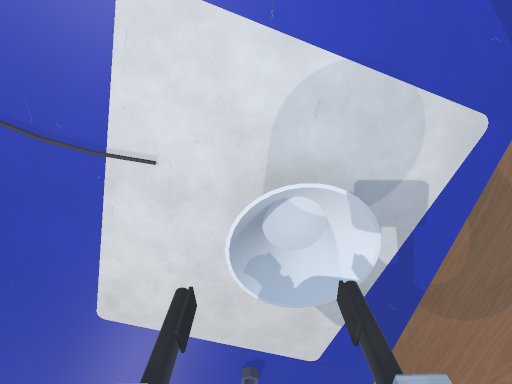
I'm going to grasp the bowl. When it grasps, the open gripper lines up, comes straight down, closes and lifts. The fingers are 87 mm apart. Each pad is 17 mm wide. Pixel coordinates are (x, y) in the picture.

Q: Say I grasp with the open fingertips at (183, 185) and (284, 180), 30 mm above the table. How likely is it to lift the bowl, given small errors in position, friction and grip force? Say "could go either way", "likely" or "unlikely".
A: unlikely
